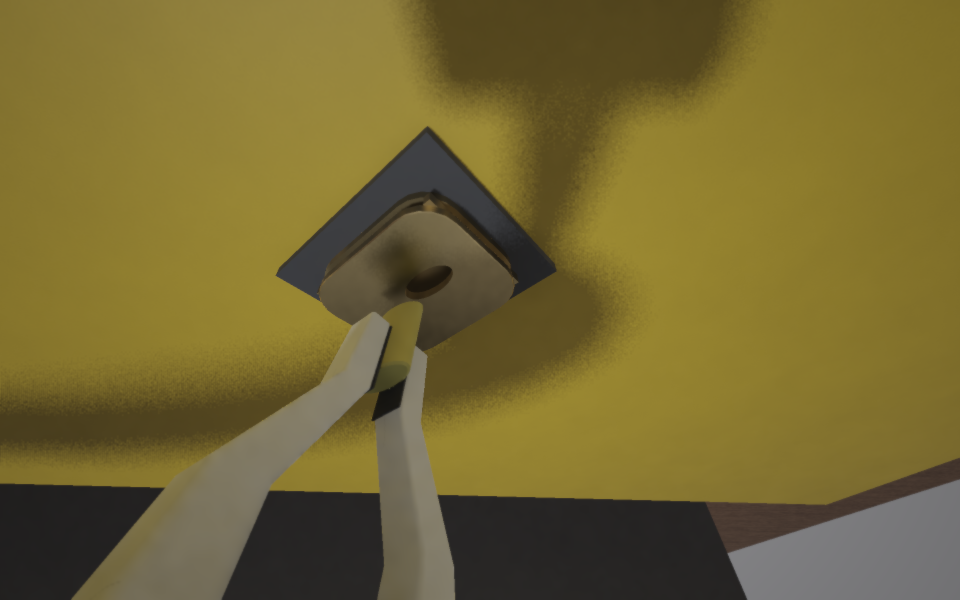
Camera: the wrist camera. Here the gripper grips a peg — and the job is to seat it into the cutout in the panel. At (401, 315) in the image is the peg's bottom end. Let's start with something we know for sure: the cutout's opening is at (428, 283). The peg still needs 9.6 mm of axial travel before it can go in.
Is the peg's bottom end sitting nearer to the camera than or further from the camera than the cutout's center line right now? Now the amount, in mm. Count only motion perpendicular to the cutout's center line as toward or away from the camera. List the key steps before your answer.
Leading end at (401, 315), cutout at (428, 283)
Gap along the axis ≈ 9.6 mm
Pushed straight in, it lands at (403, 298)
Its miss has a component of 17.3 px further from the camera
Scale that way ≈ 1.81 px/mm
Offset = 17.3 / 1.81 = 9.6 mm
Answer: 9.6 mm further
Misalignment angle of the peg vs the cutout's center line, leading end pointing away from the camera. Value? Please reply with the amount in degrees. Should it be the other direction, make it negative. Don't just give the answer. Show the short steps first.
If it were straight, the peg would be seen about 48° from end-on
It's seen about 41° from end-on
Its rear end leans 48 - 41 = 7° nearer to the camera, so its leading end points further from the camera
Answer: +7
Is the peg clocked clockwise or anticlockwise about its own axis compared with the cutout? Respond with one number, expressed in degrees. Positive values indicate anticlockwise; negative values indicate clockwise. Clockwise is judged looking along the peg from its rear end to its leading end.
-3
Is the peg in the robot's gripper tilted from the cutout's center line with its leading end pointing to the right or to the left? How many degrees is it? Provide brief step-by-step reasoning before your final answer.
Leading end at (401, 315)
30 mm back along its center line: (384, 374)
If it were straight, that would be at (392, 383)
The difference has a component of 8.6 px to the left
At about 3.16 px/mm, that's 8.6 / 3.16 = 2.7 mm
Its rear end leans asin(2.7 / 30) = 5° that way, so its leading end points to the right
Answer: 5 degrees right
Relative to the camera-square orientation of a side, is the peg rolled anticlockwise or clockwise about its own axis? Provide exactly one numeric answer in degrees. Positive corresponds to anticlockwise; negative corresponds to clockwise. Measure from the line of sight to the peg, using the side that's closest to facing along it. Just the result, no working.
-34
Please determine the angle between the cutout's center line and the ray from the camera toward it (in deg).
43
